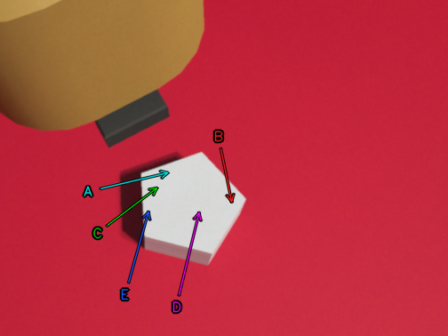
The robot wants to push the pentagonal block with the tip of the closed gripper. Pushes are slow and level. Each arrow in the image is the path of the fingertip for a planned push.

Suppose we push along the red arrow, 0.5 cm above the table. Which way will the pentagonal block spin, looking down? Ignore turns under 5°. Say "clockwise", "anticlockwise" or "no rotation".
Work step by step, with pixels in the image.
The push goes from [220, 148] to [231, 201].
In the image, it goes mostly down.
The center of mass is at [187, 209].
The push's line passes right of the center of mass.
Pushing down, right of the center of mass, turns it clockwise.
Answer: clockwise
